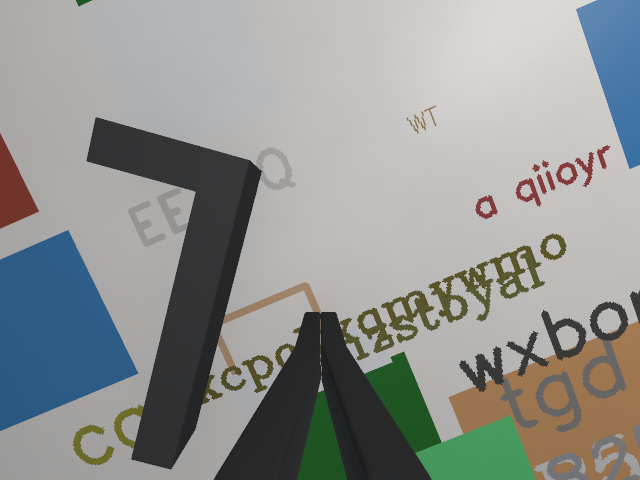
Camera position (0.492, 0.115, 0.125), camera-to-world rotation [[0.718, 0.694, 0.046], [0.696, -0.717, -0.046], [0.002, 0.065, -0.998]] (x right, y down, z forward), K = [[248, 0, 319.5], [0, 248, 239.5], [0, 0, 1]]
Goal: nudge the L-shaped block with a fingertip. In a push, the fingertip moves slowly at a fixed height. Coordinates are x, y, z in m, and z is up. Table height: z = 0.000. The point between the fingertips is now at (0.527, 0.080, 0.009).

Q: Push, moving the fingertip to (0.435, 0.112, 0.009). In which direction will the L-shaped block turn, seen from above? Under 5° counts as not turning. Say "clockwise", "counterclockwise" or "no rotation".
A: counterclockwise
